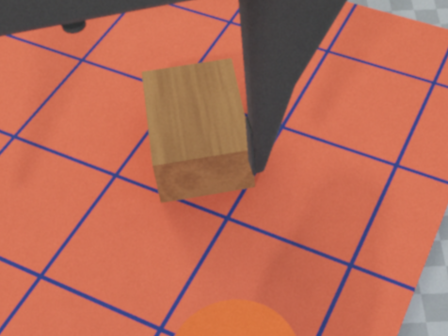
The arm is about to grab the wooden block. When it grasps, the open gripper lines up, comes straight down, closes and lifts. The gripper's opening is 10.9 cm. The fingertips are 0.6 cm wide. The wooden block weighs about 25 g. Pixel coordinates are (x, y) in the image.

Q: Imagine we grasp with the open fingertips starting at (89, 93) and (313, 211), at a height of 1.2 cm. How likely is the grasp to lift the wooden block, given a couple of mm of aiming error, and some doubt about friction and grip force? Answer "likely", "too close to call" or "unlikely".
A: too close to call
